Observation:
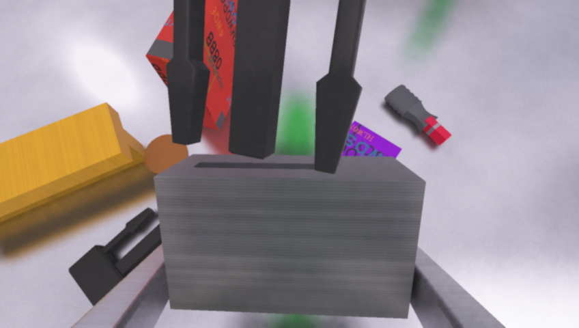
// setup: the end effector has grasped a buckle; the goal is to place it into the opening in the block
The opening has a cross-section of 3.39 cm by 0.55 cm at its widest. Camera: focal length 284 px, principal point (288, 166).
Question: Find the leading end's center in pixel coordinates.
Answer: (251, 154)
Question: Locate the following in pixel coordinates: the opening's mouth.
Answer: (262, 165)
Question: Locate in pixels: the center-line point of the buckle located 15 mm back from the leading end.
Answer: (259, 63)
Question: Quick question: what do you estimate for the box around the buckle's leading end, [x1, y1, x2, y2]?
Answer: [170, 139, 338, 174]
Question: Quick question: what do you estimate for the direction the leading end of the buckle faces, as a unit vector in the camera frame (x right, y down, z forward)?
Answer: [-0.12, 0.96, 0.26]
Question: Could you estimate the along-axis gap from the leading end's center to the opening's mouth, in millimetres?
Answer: 7.5 mm
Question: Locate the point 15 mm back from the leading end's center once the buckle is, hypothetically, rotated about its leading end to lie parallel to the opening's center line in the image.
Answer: (248, 63)
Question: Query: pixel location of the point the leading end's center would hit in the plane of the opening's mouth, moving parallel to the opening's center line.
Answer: (253, 194)
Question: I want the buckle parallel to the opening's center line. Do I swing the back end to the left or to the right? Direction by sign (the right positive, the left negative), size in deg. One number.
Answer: -6
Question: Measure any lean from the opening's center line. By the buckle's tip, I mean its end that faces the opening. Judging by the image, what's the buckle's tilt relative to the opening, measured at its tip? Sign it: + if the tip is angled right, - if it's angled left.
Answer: -6°
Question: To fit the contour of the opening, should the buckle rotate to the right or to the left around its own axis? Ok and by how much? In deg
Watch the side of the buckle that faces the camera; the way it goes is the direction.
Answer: Right, 14 degrees
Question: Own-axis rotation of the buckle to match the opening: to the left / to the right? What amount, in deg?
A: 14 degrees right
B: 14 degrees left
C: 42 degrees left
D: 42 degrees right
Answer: A
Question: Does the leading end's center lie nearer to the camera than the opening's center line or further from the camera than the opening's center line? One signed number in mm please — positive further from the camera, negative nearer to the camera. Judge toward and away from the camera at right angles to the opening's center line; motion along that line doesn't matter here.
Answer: -20.6
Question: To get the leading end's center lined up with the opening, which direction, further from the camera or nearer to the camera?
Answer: Further
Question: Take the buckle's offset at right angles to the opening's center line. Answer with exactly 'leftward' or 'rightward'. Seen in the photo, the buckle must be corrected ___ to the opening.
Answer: rightward
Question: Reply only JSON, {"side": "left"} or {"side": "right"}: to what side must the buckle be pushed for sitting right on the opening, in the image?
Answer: {"side": "right"}
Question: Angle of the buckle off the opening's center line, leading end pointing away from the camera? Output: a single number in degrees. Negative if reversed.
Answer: 1
